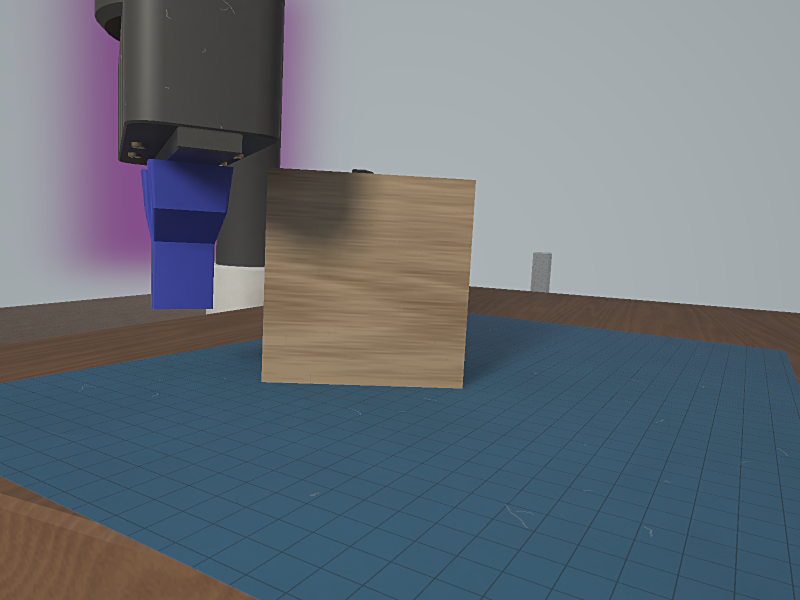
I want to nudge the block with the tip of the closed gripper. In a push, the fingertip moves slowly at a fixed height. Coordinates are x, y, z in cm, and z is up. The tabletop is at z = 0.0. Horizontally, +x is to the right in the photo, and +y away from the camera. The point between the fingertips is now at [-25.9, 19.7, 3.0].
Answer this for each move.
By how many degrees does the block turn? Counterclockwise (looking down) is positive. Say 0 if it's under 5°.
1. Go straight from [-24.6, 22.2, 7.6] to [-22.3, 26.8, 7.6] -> -24
